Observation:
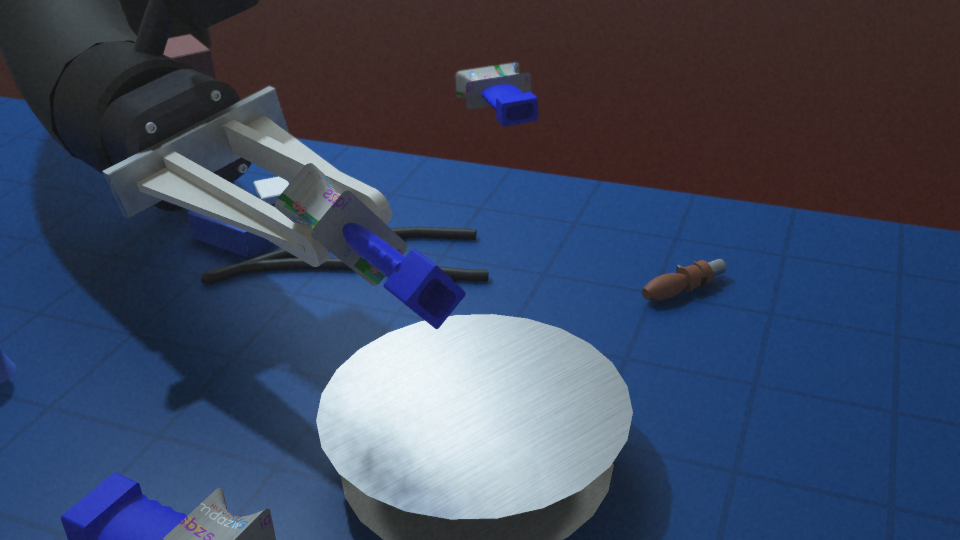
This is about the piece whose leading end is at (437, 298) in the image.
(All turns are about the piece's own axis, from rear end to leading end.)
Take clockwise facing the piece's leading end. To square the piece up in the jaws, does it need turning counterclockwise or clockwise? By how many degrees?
Clockwise, 28.2°
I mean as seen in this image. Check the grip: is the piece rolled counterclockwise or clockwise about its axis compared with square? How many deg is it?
Counterclockwise, 28.2°
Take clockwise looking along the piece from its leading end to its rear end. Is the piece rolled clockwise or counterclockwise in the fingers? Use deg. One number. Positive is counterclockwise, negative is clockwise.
+28.2
